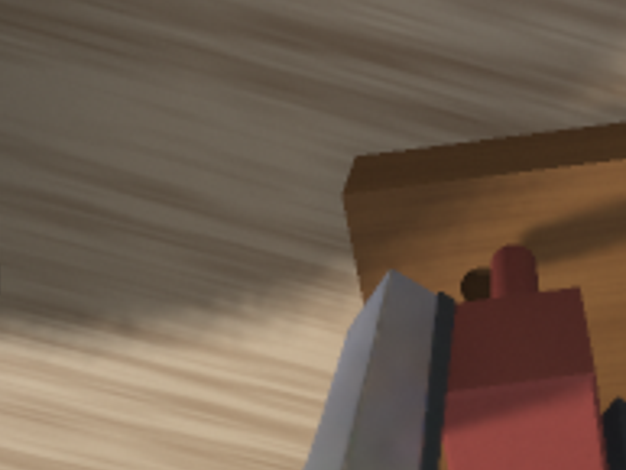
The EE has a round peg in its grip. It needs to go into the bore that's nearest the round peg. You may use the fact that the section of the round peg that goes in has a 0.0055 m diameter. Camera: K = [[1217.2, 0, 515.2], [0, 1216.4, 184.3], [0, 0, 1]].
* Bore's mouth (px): (483, 288)
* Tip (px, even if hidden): (513, 263)
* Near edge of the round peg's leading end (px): (513, 247)
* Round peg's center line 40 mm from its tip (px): (525, 446)
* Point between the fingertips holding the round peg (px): (515, 376)
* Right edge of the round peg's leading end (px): (530, 263)
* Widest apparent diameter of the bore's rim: 46 px
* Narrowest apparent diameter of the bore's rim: 41 px
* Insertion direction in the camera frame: [0.00, -0.36, 0.93]
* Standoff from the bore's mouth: 2.9 mm
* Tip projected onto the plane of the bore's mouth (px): (513, 253)
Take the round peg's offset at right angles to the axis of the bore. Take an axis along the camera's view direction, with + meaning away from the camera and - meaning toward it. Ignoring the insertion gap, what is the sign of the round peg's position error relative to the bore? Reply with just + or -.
-
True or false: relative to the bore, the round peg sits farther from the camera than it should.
False
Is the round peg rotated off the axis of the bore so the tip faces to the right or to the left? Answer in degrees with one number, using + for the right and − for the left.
-2
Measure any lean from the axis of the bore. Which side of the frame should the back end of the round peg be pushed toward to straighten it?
Left
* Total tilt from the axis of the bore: 2°
